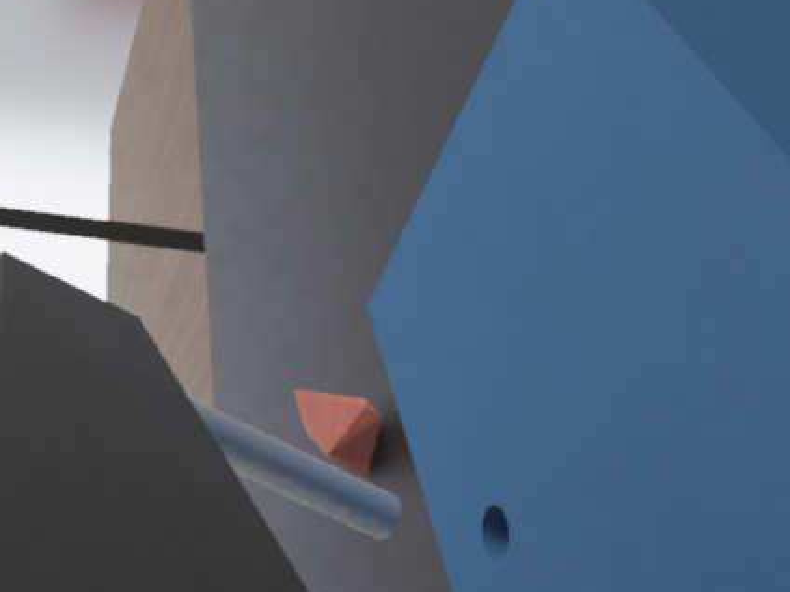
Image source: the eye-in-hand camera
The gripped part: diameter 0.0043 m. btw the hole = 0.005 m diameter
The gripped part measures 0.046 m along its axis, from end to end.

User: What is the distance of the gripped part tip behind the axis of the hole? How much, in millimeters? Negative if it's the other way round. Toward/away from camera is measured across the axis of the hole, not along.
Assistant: 0
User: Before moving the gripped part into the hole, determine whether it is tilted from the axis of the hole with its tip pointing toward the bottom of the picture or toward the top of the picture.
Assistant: Down
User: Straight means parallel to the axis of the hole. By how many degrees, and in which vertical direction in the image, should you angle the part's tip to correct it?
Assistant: 16° up
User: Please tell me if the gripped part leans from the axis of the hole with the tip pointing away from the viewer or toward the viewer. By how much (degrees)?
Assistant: Away, 13°
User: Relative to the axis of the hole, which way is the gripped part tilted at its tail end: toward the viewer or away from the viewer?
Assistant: Toward
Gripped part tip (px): [385, 516]
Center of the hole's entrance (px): [495, 532]
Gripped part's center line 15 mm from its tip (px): [252, 453]
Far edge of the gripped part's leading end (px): [371, 513]
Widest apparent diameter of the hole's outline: 55 px
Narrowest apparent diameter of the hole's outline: 27 px
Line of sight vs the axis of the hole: 62°
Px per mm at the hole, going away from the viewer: 5.5
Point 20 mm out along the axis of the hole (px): [288, 508]
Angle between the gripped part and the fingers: 90°
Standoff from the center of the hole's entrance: 11 mm
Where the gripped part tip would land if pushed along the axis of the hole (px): [494, 529]
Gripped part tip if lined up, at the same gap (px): [385, 519]
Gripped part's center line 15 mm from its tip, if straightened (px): [229, 499]
